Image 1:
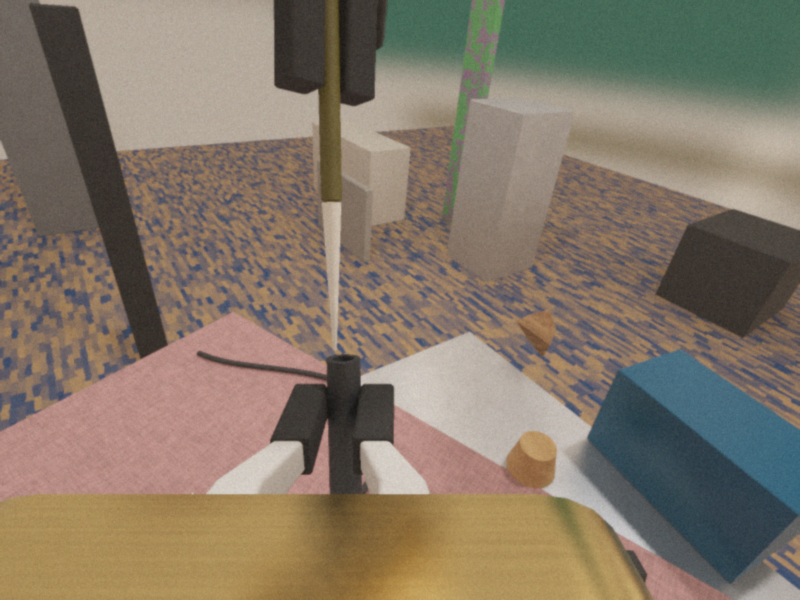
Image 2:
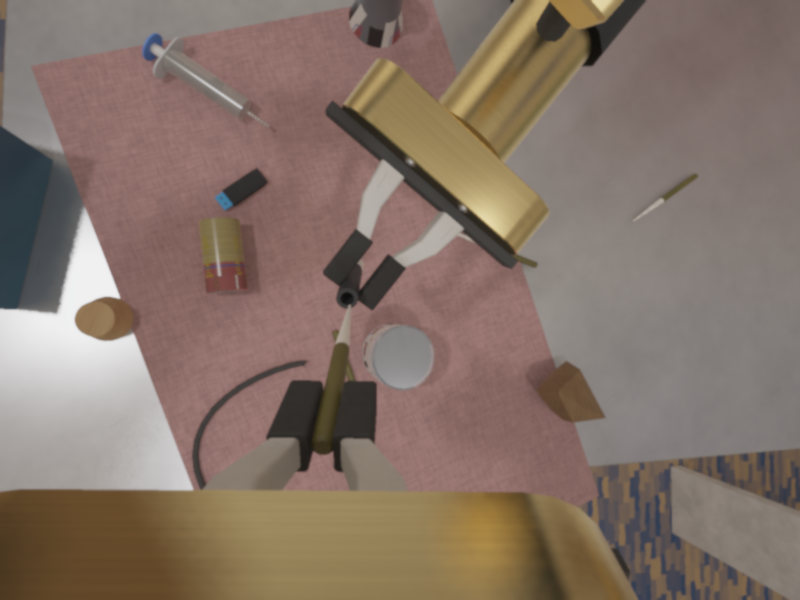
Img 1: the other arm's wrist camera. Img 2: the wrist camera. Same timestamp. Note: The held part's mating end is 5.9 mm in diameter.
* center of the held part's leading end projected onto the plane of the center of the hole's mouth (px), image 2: (350, 303)
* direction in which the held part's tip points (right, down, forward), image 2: [-0.04, -0.35, 0.94]
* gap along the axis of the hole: 2.6 mm
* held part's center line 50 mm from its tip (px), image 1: (331, 193)
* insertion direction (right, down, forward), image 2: [-0.04, -0.35, 0.94]
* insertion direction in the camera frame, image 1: [0.00, 0.99, 0.14]

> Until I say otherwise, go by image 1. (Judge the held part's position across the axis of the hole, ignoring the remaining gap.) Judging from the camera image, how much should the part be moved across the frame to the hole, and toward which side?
2.8 mm toward the right
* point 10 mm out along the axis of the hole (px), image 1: (342, 328)
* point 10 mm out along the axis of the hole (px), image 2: (345, 305)
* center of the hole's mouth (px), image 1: (343, 358)
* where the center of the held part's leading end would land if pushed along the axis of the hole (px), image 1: (334, 357)

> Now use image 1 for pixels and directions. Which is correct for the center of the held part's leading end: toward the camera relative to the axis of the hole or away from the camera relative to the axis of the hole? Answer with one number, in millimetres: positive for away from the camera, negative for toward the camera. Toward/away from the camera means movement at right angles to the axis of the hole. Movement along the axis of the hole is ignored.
1.7

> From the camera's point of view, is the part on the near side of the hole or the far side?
The far side.
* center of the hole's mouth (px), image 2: (347, 298)
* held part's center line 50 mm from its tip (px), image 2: (341, 351)
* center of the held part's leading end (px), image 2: (349, 305)
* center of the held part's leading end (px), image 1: (334, 349)
